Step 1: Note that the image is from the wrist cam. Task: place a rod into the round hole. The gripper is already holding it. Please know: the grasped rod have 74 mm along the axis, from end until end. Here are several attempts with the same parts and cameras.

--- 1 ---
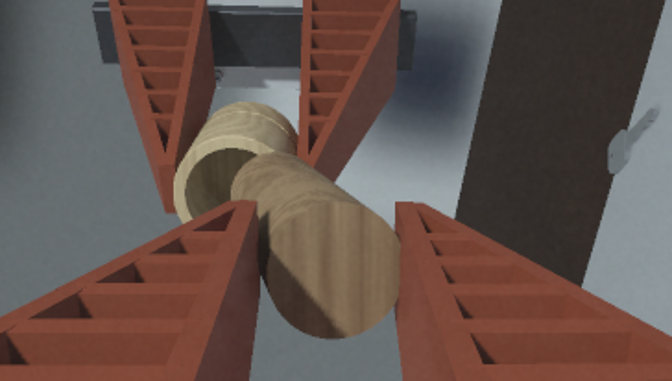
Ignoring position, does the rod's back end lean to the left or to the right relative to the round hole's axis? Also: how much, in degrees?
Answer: right, 8°
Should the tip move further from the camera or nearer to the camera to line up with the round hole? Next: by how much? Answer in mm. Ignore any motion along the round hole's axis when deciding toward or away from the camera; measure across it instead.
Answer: further, 11.9 mm

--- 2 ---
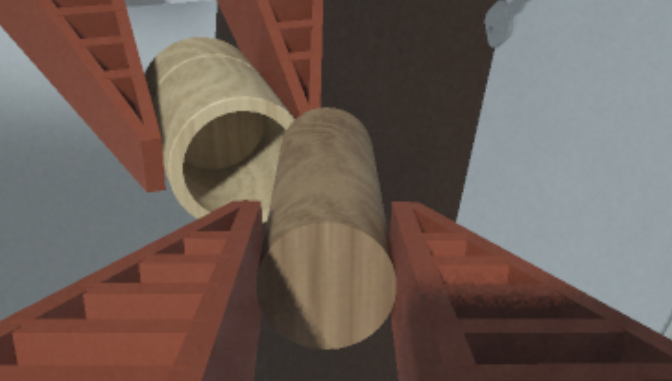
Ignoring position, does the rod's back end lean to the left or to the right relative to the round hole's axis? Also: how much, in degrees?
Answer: left, 18°
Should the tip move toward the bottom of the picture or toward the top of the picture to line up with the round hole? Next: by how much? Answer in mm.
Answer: down, 1.8 mm
